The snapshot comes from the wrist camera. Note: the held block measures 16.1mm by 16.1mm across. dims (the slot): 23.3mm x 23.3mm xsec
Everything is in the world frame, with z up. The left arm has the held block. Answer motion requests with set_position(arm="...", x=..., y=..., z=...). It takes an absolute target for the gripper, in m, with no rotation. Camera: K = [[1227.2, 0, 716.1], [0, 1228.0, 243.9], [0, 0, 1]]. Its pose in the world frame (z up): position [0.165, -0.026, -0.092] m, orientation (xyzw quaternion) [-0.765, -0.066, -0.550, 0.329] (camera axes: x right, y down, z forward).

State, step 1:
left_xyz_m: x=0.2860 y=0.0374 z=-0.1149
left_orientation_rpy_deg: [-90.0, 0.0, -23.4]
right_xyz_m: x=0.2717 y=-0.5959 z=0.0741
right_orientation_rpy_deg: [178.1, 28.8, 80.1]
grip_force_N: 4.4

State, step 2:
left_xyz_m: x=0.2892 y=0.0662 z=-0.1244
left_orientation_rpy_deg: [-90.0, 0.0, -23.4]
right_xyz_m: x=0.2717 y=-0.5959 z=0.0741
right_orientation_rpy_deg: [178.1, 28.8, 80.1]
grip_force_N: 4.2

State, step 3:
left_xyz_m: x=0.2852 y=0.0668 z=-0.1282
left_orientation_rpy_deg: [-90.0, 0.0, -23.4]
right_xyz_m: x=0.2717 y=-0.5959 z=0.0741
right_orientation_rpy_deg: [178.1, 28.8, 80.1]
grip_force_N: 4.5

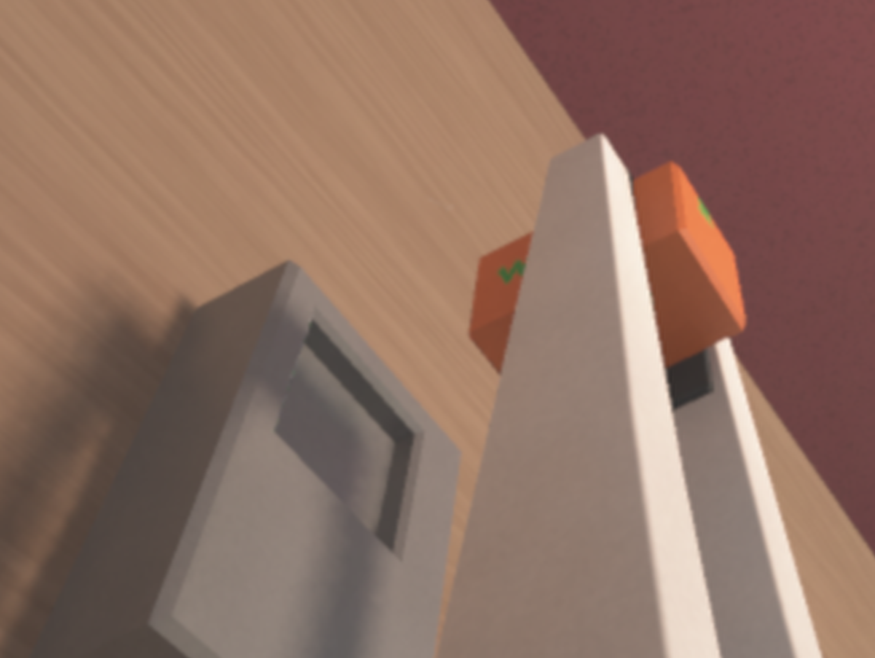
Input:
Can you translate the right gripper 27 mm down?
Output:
set_position(arm="right", x=0.2717, y=-0.5959, z=0.0471)
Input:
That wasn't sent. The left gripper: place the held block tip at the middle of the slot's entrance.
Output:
set_position(arm="left", x=0.2874, y=0.0661, z=-0.1520)
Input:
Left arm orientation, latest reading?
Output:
[-90.0, 0.0, -23.4]
